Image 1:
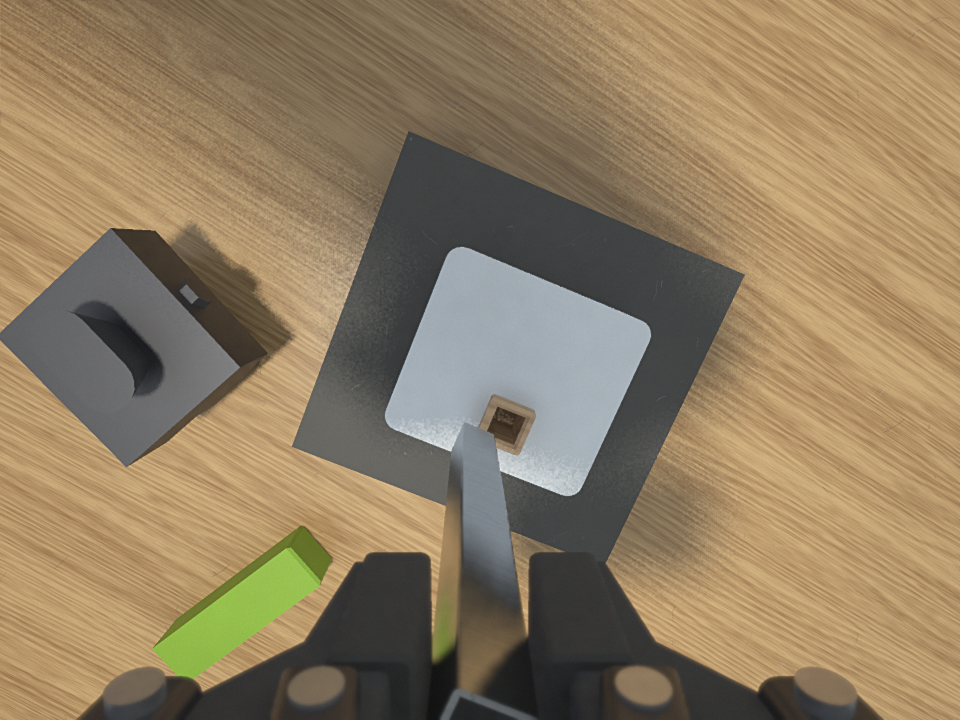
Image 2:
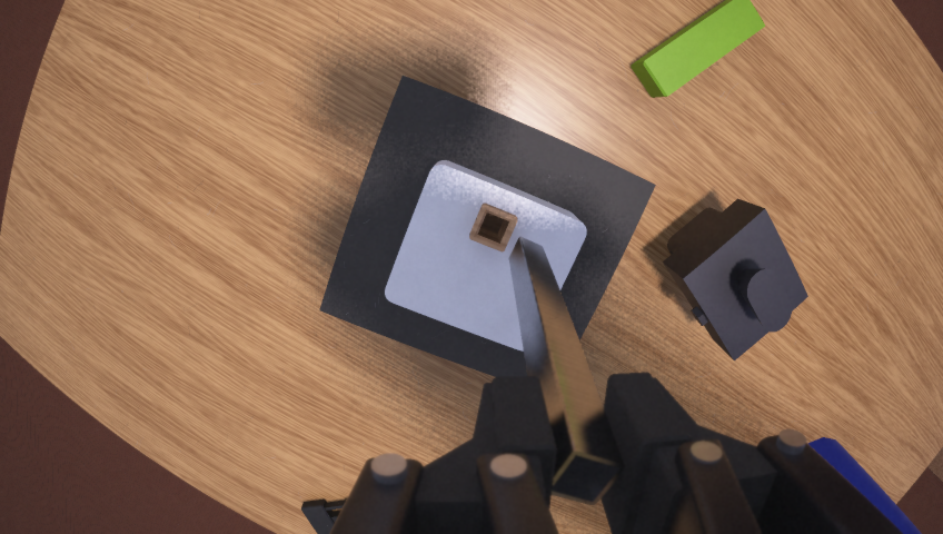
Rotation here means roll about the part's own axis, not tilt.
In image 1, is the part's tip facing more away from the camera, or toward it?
away
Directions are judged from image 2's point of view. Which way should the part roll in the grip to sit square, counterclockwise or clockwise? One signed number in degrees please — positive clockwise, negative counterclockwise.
-24
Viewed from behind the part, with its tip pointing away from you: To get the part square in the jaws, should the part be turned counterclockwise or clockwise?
counterclockwise
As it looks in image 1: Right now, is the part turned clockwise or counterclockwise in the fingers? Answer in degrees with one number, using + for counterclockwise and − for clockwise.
-24
